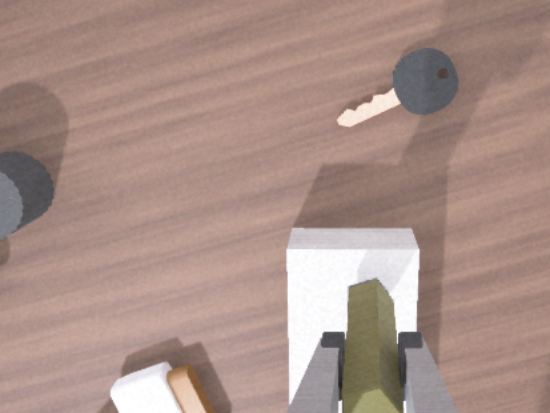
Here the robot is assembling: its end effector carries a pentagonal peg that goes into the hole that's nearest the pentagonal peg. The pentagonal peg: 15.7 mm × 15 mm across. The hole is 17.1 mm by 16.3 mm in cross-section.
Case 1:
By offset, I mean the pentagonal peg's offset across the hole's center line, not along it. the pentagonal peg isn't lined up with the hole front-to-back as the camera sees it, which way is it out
forward, toward the camera

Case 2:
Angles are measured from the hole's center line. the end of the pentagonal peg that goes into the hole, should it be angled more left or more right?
left
